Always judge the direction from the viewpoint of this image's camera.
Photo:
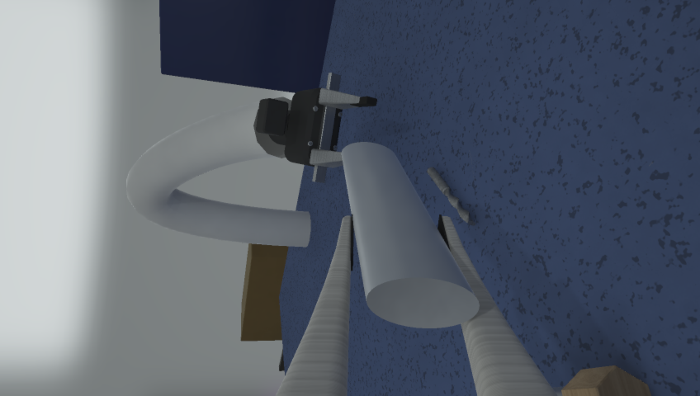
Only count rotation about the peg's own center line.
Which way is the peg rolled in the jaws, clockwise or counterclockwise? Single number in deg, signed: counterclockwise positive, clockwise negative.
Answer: -11
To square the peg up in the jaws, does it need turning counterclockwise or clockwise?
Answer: Counterclockwise
